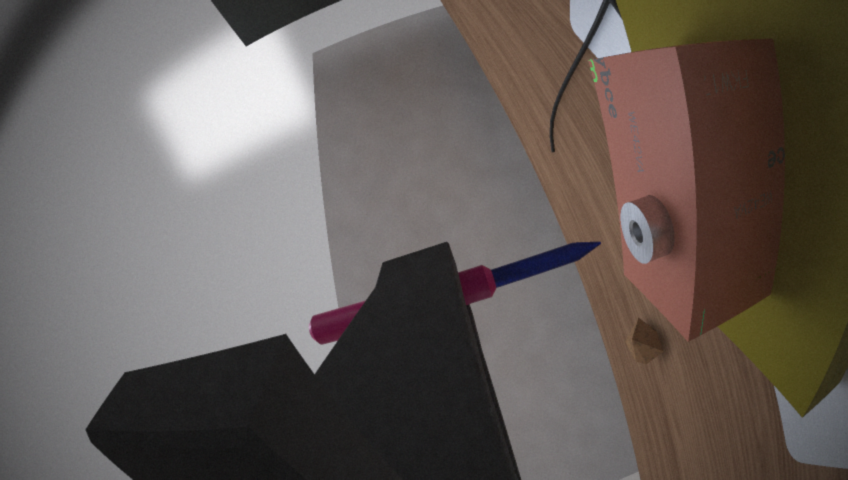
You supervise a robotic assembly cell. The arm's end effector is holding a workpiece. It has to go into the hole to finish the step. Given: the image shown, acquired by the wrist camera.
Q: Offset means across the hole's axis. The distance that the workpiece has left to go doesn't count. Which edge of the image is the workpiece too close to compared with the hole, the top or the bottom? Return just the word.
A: top

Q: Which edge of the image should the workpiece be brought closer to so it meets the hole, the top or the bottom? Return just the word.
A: bottom

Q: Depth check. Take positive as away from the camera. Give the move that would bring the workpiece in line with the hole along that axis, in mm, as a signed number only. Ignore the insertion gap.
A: -5.0

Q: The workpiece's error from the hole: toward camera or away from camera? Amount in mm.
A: Away from camera, 5.0 mm.

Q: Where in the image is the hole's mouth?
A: [635, 233]

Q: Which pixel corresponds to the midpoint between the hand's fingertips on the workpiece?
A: [429, 290]

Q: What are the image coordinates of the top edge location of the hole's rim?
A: [632, 222]

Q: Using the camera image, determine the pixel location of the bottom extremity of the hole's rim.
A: [639, 243]

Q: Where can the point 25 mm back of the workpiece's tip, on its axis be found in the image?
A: [526, 268]

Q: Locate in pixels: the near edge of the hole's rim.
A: [640, 231]

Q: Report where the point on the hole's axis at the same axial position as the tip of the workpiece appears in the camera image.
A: [606, 243]

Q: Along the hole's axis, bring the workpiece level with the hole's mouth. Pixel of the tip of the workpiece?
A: [628, 232]

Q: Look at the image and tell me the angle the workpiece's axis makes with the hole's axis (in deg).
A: 0.0
